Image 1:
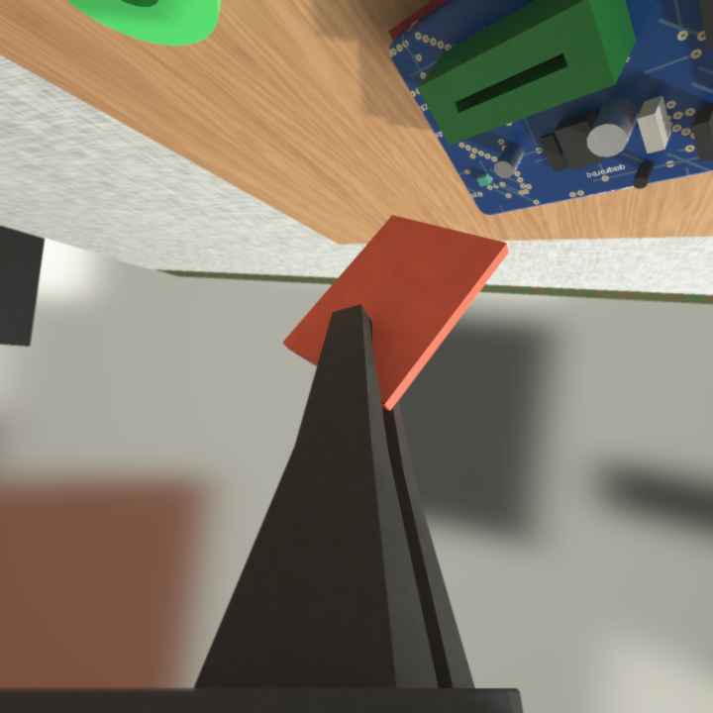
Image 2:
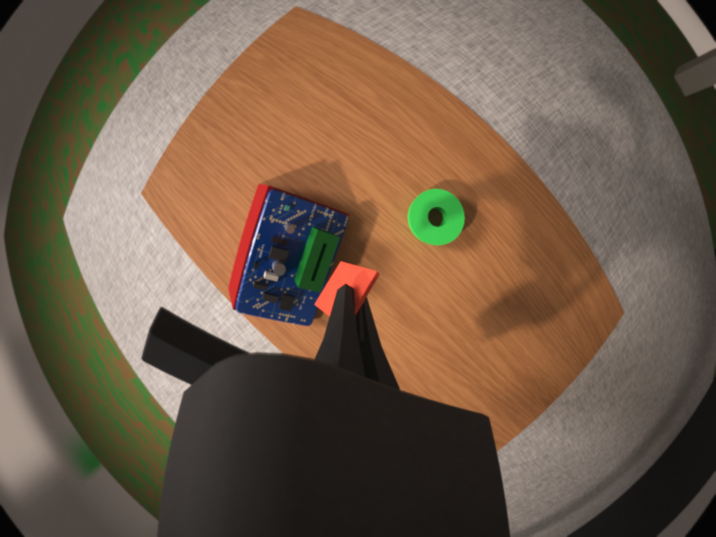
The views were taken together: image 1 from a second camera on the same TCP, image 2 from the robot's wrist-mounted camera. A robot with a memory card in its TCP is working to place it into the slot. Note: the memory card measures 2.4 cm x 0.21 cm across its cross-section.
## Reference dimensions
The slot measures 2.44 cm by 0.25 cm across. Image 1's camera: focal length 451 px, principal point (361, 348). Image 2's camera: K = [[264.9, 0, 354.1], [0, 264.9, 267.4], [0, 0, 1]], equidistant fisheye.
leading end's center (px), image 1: (446, 231)
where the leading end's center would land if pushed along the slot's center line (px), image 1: (521, 104)
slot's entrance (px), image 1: (504, 86)
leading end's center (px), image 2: (329, 283)
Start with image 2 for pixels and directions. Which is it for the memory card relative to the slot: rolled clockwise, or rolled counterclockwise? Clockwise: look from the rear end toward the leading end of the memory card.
clockwise
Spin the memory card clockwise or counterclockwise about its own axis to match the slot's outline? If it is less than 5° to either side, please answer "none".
counterclockwise
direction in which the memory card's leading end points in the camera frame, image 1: [0.61, -0.76, 0.24]
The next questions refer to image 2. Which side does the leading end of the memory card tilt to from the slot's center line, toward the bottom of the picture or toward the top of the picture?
down
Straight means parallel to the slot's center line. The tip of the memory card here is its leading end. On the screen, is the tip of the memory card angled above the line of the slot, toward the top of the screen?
No
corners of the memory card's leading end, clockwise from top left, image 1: (392, 214), (507, 242), (509, 251), (396, 222)
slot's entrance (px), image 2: (319, 262)
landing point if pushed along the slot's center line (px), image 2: (311, 263)
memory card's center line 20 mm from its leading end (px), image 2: (347, 293)
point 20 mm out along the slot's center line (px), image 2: (328, 272)
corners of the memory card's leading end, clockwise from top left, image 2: (340, 261), (343, 263), (317, 306), (314, 304)
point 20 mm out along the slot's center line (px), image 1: (463, 151)
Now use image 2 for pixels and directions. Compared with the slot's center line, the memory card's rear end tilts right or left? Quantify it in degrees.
5° right
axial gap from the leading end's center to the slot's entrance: 36.3 mm
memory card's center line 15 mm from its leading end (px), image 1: (395, 294)
